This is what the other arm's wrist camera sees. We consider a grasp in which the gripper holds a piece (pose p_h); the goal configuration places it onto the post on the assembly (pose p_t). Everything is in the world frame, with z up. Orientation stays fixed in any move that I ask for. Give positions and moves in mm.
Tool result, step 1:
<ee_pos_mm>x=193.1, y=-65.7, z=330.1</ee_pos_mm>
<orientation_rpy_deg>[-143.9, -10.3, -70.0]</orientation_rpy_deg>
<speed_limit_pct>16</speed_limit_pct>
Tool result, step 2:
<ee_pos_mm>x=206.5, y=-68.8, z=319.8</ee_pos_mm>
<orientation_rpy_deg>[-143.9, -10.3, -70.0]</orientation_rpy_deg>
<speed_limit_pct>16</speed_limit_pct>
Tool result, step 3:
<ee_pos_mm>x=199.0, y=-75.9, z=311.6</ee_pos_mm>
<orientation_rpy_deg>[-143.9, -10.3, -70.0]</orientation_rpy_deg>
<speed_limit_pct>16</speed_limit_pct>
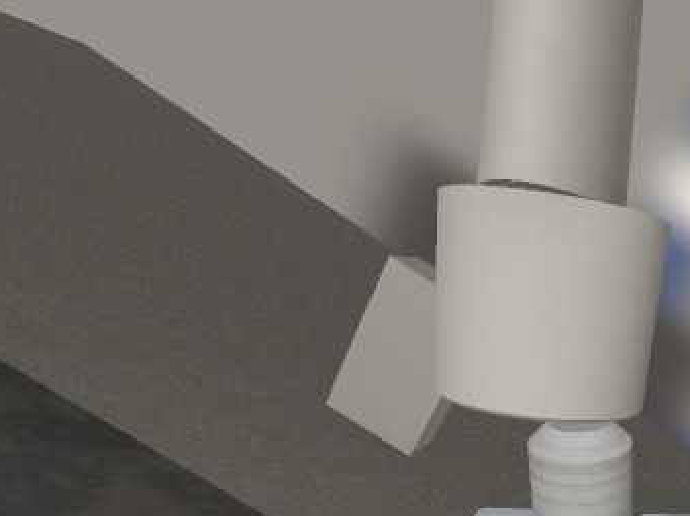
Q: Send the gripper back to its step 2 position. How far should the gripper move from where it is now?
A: x=7.5, y=7.1, z=8.2

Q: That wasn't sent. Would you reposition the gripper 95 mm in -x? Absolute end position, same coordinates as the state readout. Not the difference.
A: x=104.0, y=-75.9, z=311.6
